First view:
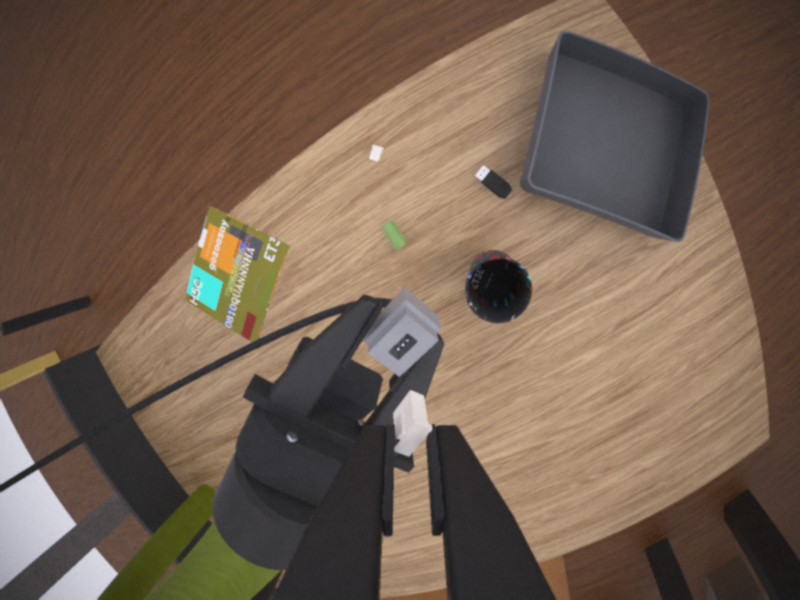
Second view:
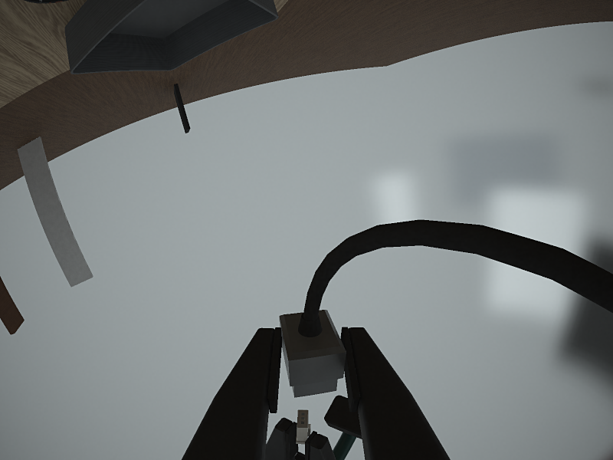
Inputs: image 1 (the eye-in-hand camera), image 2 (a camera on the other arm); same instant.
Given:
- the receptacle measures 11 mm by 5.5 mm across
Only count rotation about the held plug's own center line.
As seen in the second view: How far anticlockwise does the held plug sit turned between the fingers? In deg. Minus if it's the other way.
30
